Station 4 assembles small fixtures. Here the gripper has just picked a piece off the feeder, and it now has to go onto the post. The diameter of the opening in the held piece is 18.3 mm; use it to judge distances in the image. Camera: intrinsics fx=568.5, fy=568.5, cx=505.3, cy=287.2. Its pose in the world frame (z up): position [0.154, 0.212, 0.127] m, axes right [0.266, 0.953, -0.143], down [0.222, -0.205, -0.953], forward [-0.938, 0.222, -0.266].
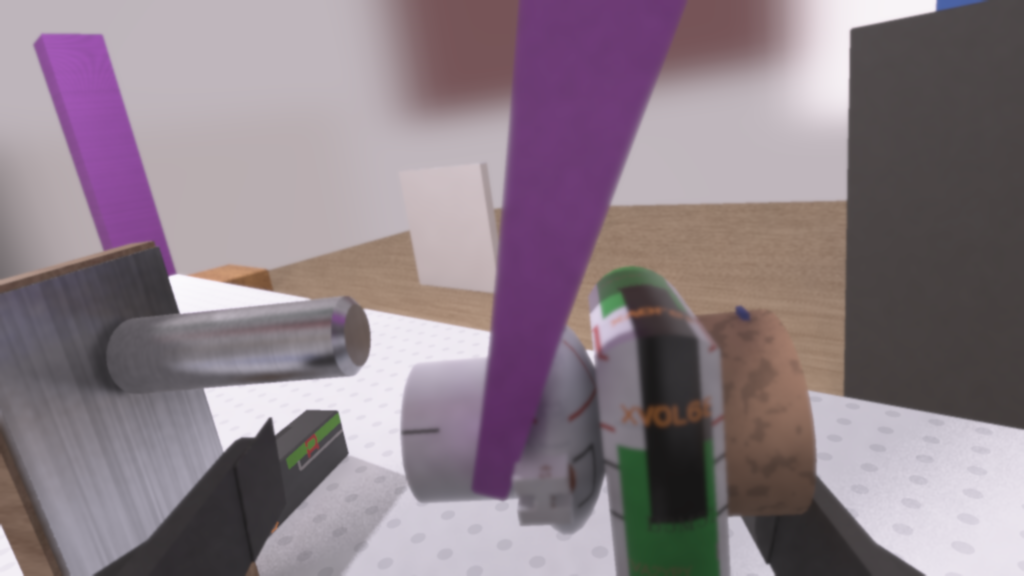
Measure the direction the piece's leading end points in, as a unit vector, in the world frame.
[-0.37, -0.93, 0.01]

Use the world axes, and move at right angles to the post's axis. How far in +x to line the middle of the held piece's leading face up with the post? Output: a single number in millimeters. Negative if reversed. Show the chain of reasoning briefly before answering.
Move down in the image ≈ -19.8 mm, along [0.37, -0.16, -0.91]
Move away from the camera ≈ 18.3 mm, along [-0.84, 0.36, -0.40]
x: -19.8 × 0.37 + 18.3 × -0.84 = -22.7 mm
=> -22.7

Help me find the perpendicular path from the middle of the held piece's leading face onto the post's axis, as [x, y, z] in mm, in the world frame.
[-22.7, 9.6, 10.7]

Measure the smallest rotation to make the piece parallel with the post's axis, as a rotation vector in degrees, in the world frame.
[0, 0, -1]

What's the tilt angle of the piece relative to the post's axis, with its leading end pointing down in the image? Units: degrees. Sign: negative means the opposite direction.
0

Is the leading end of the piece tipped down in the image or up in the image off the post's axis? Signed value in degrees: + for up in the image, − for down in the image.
0

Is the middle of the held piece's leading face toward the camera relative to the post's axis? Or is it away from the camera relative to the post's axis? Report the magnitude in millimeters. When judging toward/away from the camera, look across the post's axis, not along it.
toward, 18.3 mm

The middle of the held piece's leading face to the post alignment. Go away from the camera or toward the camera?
away

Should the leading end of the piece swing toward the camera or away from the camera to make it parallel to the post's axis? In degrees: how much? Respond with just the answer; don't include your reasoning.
away, 1 degree

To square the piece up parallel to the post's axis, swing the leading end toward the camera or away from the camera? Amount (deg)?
away, 1 degree

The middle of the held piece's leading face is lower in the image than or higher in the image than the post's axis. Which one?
lower

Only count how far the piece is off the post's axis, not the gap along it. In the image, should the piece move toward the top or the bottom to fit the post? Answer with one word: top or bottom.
top

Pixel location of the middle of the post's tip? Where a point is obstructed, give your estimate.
(358, 335)

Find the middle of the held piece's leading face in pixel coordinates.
(422, 430)

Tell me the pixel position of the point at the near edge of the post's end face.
(344, 333)

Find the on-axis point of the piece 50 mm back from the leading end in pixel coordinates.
(710, 412)

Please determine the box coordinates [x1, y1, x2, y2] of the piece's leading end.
[399, 362, 441, 503]

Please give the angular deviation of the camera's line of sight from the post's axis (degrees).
66 degrees

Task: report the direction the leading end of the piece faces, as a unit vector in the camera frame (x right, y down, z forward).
[-0.98, 0.10, 0.14]

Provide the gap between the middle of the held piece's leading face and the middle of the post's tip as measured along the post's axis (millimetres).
19.7 mm

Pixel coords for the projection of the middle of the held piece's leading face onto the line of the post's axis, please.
(443, 327)

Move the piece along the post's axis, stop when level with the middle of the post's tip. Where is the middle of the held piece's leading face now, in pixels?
(321, 437)
